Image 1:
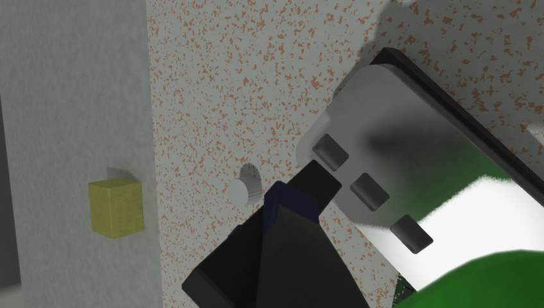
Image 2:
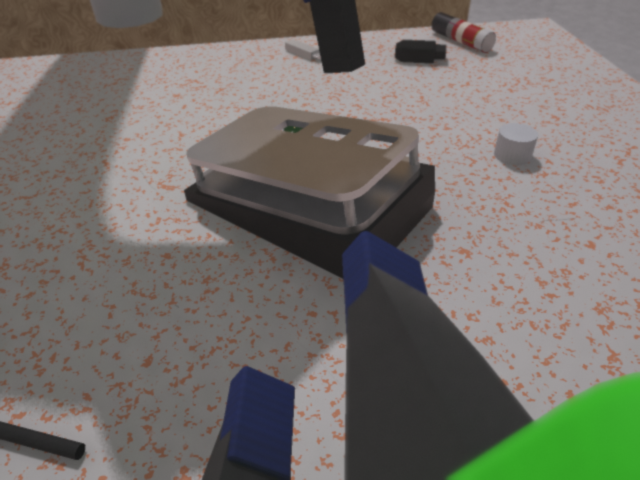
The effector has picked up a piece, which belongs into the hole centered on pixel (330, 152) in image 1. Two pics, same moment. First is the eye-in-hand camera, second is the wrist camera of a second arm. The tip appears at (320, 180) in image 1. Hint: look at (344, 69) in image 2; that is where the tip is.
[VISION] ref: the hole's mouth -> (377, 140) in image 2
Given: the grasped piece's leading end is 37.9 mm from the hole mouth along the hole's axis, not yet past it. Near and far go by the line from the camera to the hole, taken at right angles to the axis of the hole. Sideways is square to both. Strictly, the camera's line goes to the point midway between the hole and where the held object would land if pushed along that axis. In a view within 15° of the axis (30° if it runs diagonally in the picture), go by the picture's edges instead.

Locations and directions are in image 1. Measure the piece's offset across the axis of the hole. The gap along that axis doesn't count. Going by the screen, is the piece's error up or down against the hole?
The error is down on the screen.

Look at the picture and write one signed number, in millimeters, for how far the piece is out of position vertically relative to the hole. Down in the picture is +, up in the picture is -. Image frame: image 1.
+8.9 mm

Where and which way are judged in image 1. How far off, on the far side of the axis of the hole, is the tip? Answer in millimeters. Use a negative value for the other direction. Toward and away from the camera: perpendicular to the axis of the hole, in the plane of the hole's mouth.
-8.4

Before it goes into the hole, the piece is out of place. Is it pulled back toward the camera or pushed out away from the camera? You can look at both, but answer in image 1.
Pulled back

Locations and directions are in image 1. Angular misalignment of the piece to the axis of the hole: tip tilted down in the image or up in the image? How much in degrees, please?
up, 7.7°

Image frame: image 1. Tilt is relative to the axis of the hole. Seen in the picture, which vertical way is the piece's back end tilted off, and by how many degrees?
Down, 7.7°
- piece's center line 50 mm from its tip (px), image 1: (262, 243)
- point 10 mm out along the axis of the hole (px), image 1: (322, 156)
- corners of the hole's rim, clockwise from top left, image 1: (326, 131), (350, 156), (334, 172), (311, 149)
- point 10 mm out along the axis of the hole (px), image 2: (376, 122)
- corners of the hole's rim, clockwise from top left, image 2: (355, 143), (369, 132), (400, 137), (386, 149)
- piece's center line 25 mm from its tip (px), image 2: (334, 12)
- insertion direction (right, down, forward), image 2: [0.15, 0.80, 0.59]
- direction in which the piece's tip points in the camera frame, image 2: [0.21, 0.86, 0.47]
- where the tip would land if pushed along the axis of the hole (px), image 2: (353, 142)
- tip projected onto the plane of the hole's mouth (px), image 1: (351, 159)
